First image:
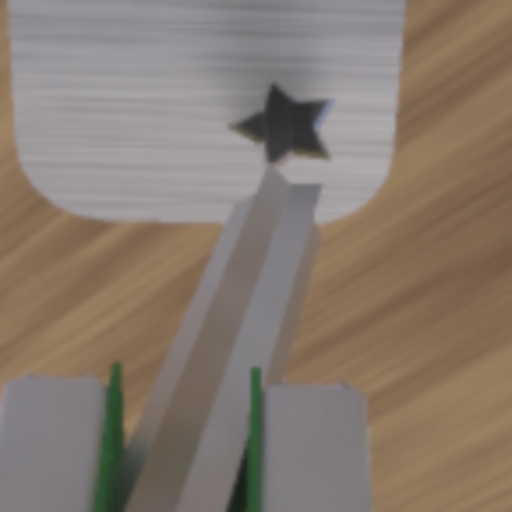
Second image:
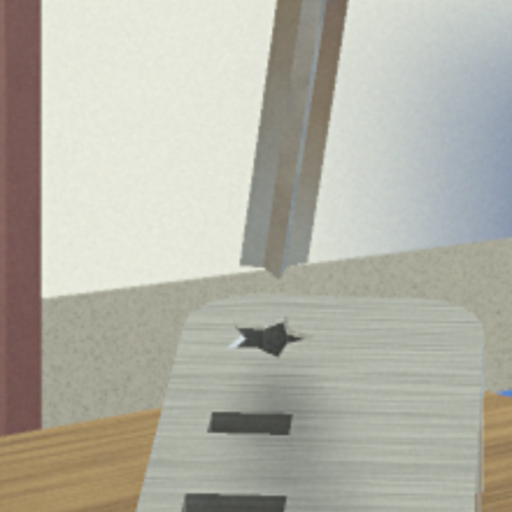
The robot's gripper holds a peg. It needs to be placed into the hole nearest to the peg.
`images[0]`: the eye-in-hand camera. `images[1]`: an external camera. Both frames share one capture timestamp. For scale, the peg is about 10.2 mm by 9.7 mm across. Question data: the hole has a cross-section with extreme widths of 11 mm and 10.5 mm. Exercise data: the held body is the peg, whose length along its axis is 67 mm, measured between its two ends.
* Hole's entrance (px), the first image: (285, 128)
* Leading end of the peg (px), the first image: (282, 207)
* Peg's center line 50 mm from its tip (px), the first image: (193, 458)
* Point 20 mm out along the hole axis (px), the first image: (288, 218)
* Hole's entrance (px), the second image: (267, 335)
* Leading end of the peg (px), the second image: (270, 257)
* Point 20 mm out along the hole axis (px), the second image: (264, 210)
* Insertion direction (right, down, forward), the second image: [0.01, 0.91, 0.41]
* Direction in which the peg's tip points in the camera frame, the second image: [-0.13, 0.84, 0.53]
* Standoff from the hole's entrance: 10.5 mm
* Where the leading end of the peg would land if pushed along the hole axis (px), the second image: (272, 322)
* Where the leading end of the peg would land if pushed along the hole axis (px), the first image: (281, 161)
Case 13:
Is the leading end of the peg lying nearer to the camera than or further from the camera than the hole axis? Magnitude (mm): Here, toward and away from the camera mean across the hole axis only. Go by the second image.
Further, 4.3 mm
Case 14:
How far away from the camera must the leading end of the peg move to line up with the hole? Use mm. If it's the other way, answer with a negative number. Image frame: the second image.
-4.3
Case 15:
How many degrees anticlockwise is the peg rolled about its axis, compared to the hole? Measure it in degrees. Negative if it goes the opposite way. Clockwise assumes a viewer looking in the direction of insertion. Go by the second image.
2
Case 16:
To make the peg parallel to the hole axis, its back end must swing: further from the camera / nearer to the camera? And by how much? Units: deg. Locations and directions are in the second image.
Further, 9°
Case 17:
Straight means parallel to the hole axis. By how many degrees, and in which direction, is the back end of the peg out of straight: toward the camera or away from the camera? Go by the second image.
9°, toward the camera
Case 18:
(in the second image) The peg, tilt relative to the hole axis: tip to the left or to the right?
Left
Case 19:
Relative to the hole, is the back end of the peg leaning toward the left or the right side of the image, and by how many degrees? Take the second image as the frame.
Toward the right side, 8 degrees
